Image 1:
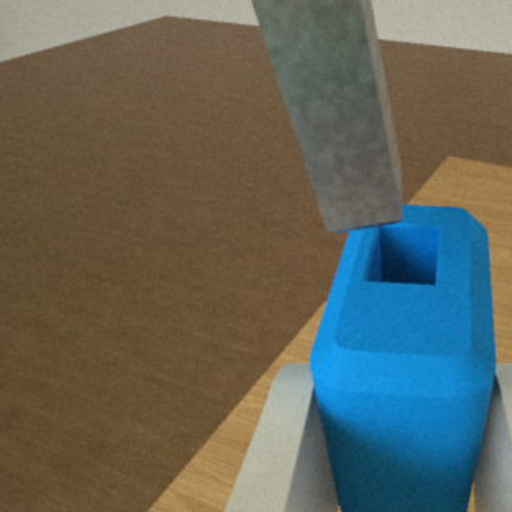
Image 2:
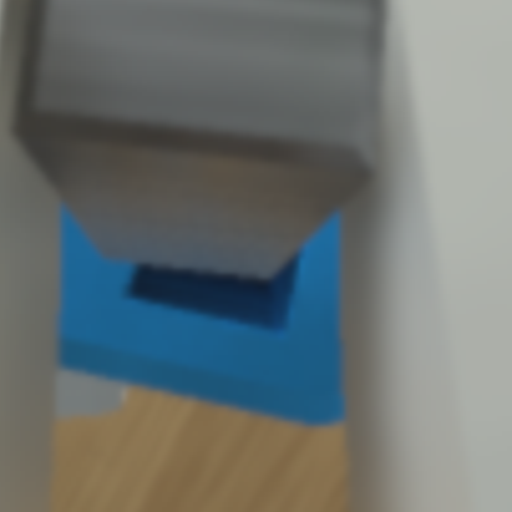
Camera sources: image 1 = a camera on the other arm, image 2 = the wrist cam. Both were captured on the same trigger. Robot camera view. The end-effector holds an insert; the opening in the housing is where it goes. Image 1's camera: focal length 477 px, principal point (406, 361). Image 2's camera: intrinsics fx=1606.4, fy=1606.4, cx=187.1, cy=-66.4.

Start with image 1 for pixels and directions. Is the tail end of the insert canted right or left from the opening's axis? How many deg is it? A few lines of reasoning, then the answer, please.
Leading end at (368, 202)
10 mm back along its center line: (337, 77)
If it were straight, that would be at (360, 74)
The difference has a component of 23.0 px left
At about 13.64 px/mm, that's 23.0 / 13.64 = 1.7 mm
Its tail end leans asin(1.7 / 10) = 10° that way, so its leading end points right
=> 10° left
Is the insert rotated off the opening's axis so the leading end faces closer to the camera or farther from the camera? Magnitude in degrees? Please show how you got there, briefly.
If it were straight, the insert would be seen about 63° from end-on
It's seen about 63° from end-on
Its tail end leans 63 - 63 = 0°
=> 0°
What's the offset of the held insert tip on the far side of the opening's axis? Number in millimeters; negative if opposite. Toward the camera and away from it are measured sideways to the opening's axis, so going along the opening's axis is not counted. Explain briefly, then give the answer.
Leading end at (368, 202), opening at (405, 250)
Gap along the axis ≈ 6.3 mm
Pushed straight in, it lands at (371, 262)
Its miss has a component of 10.4 px closer to the camera
Scale that way ≈ 5.68 px/mm
Offset = 10.4 / 5.68 = 1.8 mm
=> -1.8
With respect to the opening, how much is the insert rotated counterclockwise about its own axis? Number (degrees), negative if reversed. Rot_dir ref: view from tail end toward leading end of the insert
+6
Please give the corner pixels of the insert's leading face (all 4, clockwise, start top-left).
(343, 183), (395, 174), (396, 223), (336, 233)
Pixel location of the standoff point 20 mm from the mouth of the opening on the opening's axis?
(405, 7)
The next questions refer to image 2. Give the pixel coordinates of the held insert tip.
(192, 216)
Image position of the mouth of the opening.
(217, 265)
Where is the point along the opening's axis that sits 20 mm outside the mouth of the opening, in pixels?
(221, 308)
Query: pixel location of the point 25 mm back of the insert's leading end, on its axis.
(196, 165)
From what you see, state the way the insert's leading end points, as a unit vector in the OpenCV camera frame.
[0.00, 0.26, 0.97]
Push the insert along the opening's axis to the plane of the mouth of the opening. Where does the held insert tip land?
(193, 208)
